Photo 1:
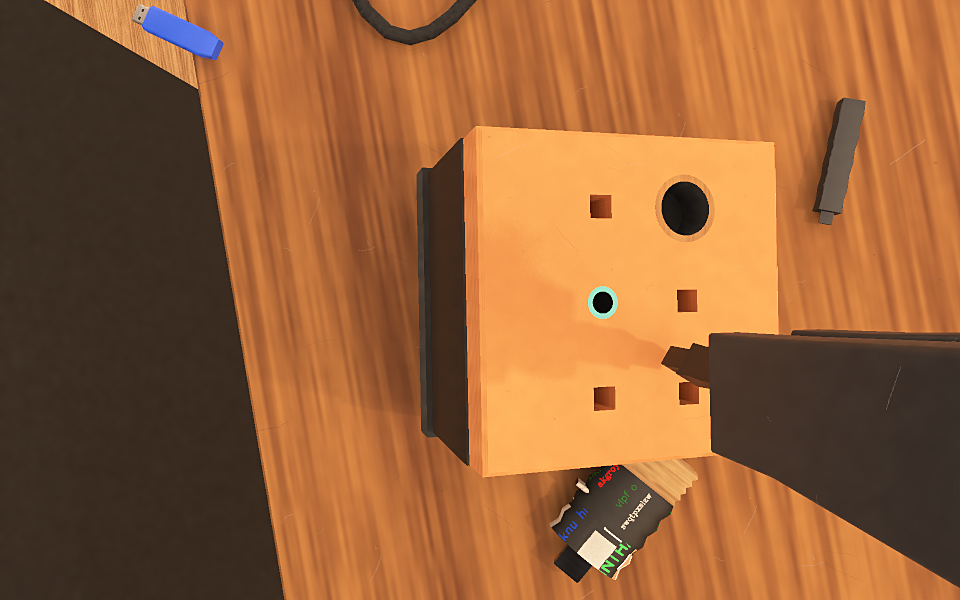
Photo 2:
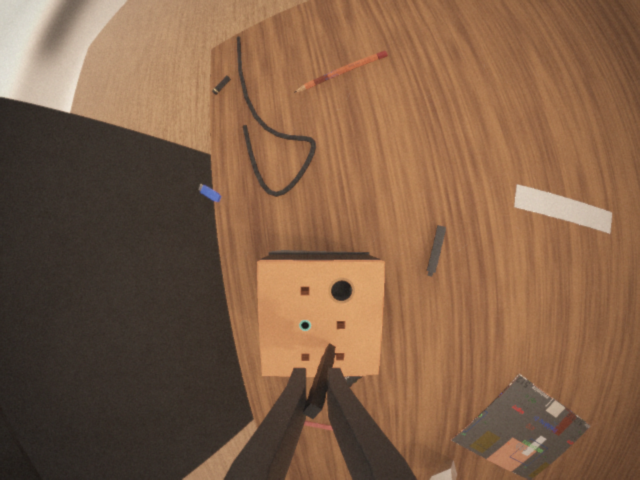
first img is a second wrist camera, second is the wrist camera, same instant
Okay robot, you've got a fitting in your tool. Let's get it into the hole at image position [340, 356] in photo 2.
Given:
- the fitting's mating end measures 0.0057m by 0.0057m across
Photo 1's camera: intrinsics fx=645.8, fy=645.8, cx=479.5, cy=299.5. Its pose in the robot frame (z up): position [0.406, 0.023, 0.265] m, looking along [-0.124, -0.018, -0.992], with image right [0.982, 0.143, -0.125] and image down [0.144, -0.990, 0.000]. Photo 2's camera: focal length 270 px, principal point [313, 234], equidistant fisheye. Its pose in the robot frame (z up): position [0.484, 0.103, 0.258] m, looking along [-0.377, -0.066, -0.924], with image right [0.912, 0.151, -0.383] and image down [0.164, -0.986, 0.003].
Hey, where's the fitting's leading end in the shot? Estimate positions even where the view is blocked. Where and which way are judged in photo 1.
[673, 359]
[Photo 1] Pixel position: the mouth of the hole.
[689, 393]
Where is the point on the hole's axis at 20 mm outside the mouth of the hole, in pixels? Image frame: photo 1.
[734, 403]
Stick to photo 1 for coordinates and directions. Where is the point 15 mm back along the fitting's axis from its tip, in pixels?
[697, 365]
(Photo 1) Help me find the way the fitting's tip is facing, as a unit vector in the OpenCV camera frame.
[-0.10, 0.00, 1.00]
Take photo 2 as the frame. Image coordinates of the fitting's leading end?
[330, 347]
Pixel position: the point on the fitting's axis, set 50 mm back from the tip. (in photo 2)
[320, 382]
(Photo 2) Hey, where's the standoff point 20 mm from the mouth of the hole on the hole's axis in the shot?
[342, 368]
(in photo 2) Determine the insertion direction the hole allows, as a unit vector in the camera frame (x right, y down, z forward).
[0.00, 0.00, 1.00]
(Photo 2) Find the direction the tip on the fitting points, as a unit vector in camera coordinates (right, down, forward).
[0.17, -0.01, 0.99]
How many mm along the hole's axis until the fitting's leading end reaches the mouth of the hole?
5 mm
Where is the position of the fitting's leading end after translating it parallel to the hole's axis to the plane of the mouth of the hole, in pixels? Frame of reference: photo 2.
[330, 345]
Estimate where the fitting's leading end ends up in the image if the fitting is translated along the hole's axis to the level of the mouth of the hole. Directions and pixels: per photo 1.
[664, 358]
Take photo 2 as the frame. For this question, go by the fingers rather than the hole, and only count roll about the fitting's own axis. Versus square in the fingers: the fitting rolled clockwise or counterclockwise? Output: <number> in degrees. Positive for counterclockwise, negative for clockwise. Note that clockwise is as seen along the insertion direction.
-31
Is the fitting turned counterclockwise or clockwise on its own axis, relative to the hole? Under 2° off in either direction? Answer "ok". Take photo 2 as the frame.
Clockwise
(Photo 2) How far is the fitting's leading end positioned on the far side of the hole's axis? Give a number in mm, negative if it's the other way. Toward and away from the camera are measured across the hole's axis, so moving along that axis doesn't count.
-12
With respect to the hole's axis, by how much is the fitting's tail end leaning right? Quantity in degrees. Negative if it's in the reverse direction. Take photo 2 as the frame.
-10
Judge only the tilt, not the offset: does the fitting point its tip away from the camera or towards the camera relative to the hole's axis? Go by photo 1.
Away
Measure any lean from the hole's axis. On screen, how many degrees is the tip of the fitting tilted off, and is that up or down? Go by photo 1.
2°, up
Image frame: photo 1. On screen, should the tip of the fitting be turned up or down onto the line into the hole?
down
